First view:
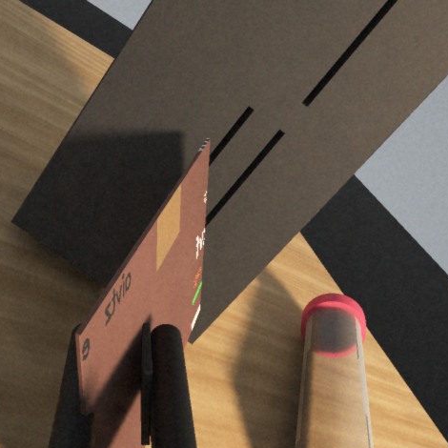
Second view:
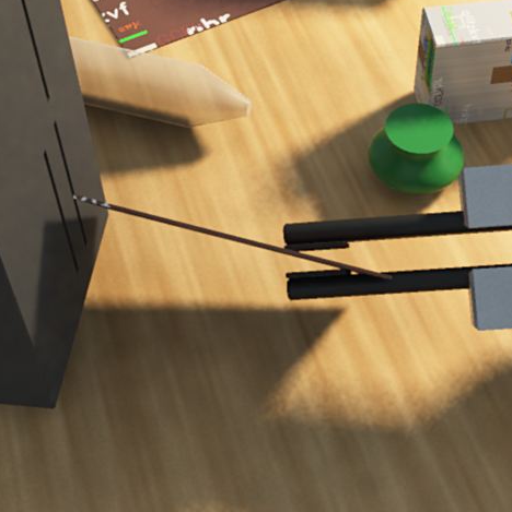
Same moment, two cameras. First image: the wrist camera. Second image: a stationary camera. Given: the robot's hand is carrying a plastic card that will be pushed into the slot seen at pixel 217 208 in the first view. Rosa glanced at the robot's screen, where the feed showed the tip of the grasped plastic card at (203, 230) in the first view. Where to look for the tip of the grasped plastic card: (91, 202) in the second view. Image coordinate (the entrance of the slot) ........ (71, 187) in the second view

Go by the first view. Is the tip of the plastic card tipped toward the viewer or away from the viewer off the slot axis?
toward
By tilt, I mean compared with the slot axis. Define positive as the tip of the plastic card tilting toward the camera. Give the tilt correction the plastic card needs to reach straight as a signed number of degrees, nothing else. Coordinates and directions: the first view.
-4
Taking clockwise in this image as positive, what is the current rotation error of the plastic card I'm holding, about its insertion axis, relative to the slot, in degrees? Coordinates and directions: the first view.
-34°
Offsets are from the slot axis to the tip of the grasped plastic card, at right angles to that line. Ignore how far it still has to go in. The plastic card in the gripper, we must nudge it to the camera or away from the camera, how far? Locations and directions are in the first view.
To the camera, 5.2 mm.
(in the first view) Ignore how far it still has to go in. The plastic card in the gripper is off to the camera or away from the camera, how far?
Away from the camera, 5.2 mm.
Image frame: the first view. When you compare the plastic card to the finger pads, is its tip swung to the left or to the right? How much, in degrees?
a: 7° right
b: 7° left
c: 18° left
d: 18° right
d
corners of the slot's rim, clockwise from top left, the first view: (278, 130), (283, 134), (165, 275), (160, 271)
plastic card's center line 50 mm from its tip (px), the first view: (152, 335)
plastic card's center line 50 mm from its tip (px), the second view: (260, 245)
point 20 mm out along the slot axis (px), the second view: (140, 192)
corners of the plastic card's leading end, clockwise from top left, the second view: (74, 194), (107, 205), (106, 208), (73, 198)
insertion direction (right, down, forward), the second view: [-0.99, -0.07, 0.08]
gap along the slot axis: 4.9 mm
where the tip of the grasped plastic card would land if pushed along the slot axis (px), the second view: (75, 201)
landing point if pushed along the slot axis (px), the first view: (204, 224)
